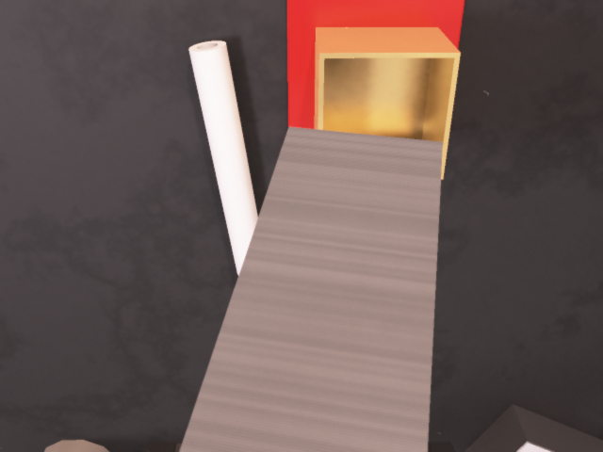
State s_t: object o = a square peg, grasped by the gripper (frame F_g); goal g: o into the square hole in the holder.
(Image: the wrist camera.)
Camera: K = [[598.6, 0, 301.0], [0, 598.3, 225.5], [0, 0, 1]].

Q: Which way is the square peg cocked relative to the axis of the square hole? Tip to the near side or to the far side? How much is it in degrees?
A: near side, 11°
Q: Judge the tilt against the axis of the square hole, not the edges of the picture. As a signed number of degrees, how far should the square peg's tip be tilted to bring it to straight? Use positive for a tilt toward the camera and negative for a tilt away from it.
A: -11°
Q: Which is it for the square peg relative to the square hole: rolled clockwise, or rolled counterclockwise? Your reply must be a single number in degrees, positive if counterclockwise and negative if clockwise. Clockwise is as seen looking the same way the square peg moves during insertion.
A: 0
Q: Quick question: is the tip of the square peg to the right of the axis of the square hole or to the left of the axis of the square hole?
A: left
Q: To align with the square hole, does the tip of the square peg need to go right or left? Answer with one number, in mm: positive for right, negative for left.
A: 13.5
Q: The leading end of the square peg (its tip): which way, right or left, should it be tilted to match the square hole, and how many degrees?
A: Left, 16°
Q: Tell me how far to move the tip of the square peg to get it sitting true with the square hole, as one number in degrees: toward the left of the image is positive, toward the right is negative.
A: 16°
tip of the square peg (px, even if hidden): (361, 187)
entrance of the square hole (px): (384, 119)
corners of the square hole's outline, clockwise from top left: (324, 58), (454, 57), (439, 175), (321, 175)
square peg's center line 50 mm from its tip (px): (335, 328)
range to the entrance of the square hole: 22.7 cm
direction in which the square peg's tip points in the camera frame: [0.19, -0.72, 0.67]
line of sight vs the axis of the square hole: 23°
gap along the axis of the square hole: 52.1 mm
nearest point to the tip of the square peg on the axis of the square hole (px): (408, 184)
